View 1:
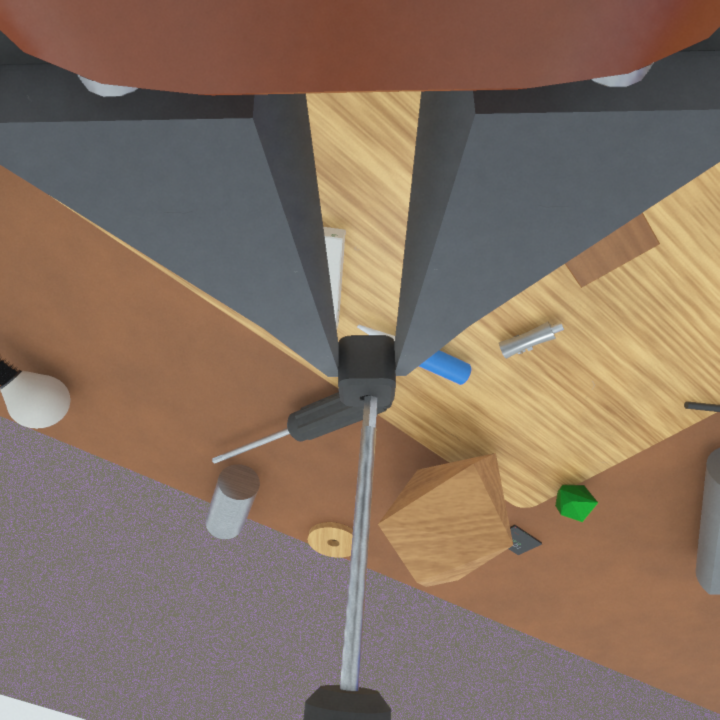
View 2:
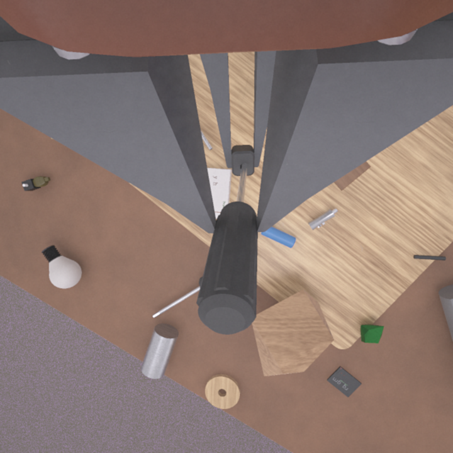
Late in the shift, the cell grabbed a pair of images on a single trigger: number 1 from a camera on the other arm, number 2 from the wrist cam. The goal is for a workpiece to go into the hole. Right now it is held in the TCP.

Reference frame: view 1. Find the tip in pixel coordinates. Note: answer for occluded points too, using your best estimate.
(371, 397)
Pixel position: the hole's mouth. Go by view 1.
(367, 398)
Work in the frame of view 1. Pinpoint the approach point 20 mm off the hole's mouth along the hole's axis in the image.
(367, 462)
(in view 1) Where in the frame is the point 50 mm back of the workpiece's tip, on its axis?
(357, 575)
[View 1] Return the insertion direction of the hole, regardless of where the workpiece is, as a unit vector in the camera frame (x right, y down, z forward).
[-0.01, -0.88, 0.47]
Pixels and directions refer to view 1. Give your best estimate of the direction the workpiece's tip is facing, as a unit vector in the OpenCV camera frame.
[0.08, -0.88, 0.48]
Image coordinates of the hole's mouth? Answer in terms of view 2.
(243, 166)
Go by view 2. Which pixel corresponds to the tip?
(244, 165)
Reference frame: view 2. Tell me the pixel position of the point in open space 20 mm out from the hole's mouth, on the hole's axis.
(244, 177)
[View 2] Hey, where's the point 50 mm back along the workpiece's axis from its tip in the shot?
(241, 194)
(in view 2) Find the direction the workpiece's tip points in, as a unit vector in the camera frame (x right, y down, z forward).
[0.10, -0.52, 0.85]
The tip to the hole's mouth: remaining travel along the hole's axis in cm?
0.03 cm
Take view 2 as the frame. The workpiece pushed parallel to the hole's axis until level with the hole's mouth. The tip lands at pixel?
(244, 165)
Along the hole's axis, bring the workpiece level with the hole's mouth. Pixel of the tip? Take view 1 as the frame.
(371, 396)
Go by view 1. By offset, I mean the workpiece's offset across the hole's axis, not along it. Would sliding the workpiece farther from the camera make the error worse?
No
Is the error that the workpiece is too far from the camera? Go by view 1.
No
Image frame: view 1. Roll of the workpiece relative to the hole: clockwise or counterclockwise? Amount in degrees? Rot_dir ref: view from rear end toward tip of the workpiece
Unclear from this view: somewhere between 4 deg clockwise and 28 deg counterclockwise. I'd look again from closer, or from another side.
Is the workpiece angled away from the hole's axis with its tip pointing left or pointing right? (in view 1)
Right
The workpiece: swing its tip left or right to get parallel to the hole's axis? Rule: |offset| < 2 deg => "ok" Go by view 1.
Left
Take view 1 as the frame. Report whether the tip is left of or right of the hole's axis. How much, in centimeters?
Right, 0.12 cm
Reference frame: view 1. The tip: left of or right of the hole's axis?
Right
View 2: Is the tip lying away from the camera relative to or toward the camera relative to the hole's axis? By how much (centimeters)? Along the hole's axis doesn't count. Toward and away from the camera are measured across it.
Toward, 0.13 cm
